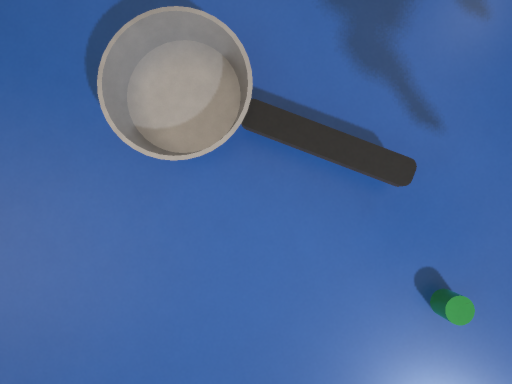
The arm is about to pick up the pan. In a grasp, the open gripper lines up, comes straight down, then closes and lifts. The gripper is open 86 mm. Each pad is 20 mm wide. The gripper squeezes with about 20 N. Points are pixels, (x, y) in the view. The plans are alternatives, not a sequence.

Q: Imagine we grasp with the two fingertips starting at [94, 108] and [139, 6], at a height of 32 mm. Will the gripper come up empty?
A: Yes

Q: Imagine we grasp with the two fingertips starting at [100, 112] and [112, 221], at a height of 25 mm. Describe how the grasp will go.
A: A finger hits the pan on the way in.

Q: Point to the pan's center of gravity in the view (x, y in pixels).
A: [195, 97]
